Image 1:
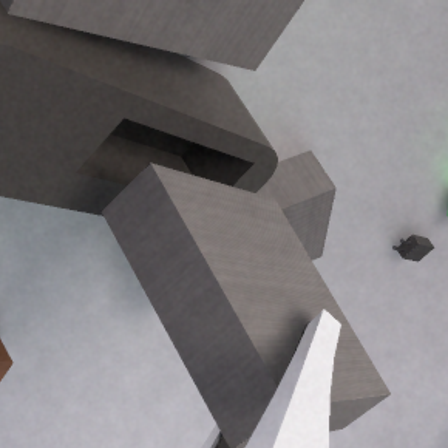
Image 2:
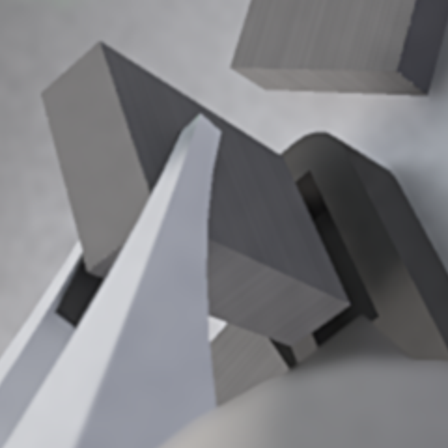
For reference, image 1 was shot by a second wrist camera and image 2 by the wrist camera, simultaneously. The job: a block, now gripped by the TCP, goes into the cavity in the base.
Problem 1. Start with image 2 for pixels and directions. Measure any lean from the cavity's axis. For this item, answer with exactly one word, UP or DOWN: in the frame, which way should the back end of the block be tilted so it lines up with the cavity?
DOWN

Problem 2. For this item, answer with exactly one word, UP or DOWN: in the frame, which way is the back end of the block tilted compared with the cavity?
UP

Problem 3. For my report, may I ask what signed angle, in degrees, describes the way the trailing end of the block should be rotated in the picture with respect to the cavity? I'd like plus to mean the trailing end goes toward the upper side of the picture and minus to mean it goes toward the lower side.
-2.1°
